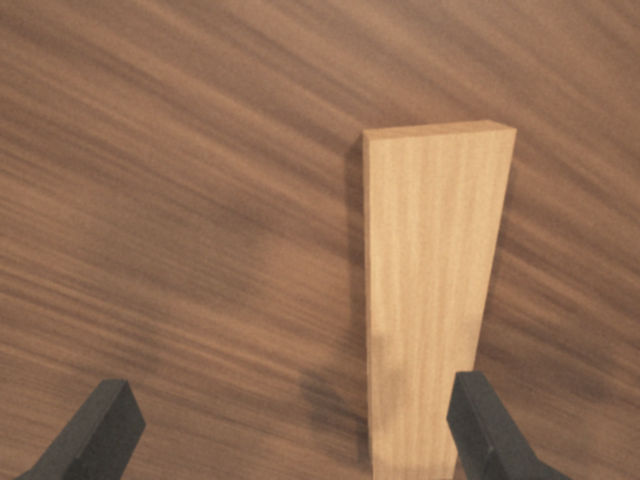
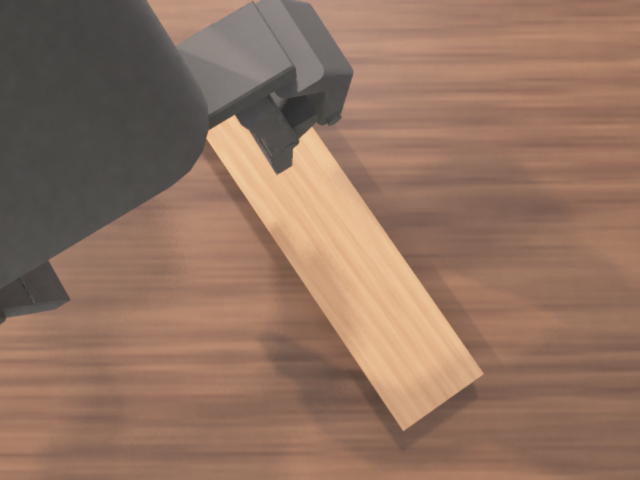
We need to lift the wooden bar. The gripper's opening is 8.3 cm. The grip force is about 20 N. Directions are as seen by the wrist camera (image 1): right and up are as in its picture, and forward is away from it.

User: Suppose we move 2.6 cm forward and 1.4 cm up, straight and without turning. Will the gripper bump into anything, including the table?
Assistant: No

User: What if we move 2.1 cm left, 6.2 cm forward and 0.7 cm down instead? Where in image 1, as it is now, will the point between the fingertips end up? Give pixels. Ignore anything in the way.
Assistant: (256, 350)

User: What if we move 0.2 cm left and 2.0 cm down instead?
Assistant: (284, 475)

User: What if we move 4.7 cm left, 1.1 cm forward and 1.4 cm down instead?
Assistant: (138, 427)

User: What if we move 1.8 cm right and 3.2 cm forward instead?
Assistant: (350, 357)

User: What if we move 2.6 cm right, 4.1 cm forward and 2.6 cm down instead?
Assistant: (369, 418)

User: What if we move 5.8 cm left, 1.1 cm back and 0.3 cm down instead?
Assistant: (37, 437)
